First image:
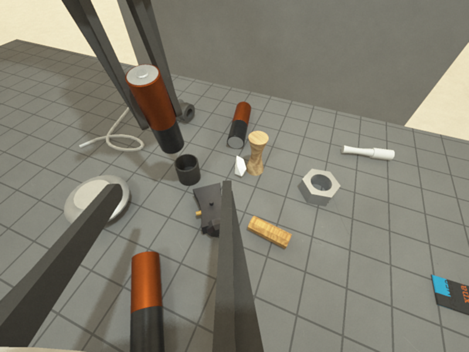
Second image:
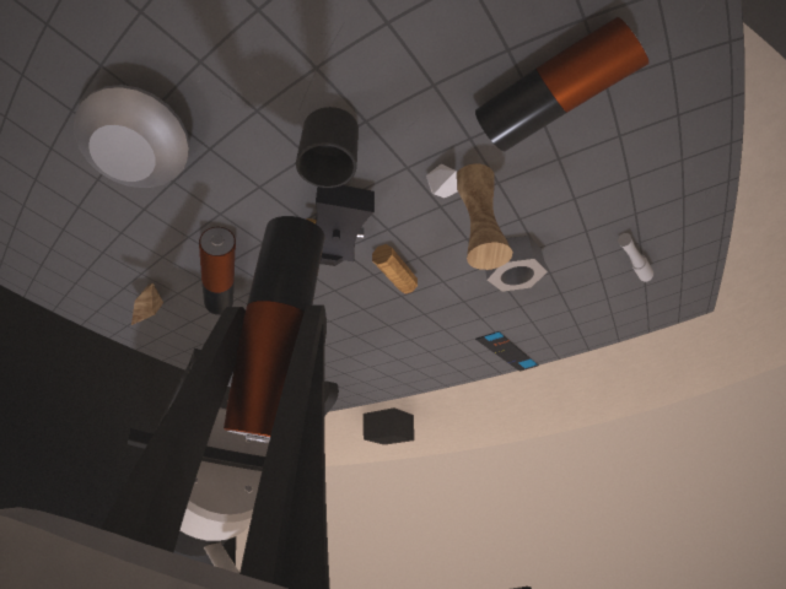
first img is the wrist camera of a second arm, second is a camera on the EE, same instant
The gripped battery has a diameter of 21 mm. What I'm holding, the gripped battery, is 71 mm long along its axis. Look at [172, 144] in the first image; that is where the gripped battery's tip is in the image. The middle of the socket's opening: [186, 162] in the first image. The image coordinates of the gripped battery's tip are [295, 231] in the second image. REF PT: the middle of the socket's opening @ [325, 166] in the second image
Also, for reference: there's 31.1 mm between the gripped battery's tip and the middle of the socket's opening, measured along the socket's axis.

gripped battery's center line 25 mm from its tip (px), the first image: [164, 125]
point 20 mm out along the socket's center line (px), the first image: [182, 148]
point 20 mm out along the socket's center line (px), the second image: [321, 203]
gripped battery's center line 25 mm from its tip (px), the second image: [281, 297]
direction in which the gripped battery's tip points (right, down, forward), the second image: [0.08, -0.91, 0.40]
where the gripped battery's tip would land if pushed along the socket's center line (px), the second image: [305, 171]
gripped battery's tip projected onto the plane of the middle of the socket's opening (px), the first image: [179, 167]
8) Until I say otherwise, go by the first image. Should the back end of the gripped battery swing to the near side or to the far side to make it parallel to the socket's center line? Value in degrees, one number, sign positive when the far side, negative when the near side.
+8
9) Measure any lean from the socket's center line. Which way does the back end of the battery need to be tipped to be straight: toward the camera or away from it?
The back end needs to be tipped away from the camera.
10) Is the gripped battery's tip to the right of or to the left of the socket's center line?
left
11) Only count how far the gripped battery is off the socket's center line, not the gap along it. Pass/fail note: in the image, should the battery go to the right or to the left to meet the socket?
To the right
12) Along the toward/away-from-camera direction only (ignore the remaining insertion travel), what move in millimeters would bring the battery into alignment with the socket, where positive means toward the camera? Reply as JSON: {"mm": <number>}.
{"mm": -4.2}
